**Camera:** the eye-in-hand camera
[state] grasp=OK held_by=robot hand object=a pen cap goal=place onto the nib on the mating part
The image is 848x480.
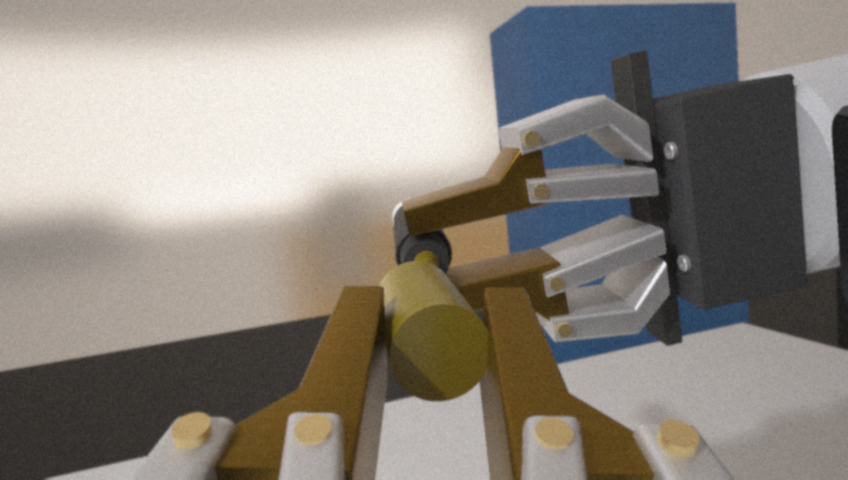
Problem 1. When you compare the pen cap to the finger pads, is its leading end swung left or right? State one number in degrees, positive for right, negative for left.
-11
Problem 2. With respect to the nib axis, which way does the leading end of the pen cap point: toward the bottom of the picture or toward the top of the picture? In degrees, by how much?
0°
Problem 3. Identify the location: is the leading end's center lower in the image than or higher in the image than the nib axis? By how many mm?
0 mm
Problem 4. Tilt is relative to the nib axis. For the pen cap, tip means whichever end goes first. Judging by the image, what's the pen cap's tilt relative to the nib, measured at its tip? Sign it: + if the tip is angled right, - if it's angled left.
-6°
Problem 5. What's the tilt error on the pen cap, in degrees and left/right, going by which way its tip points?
6° left
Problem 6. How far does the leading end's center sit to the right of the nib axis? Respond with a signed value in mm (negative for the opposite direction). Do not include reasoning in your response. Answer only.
-5
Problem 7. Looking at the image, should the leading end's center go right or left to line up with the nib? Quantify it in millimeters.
5 mm right
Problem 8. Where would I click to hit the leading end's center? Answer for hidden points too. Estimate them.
[414, 298]
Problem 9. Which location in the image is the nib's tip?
[428, 269]
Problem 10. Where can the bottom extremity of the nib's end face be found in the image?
[428, 277]
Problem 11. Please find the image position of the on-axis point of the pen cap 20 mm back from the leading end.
[429, 329]
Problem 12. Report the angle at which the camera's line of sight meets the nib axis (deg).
15
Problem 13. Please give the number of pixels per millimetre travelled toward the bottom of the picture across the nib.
3.5
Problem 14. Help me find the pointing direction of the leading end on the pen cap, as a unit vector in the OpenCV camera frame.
[-0.16, -0.20, 0.97]
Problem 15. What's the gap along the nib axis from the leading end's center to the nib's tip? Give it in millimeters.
25 mm
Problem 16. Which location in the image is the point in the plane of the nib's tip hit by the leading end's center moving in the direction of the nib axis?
[410, 271]
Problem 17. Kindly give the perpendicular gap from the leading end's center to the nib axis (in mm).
5
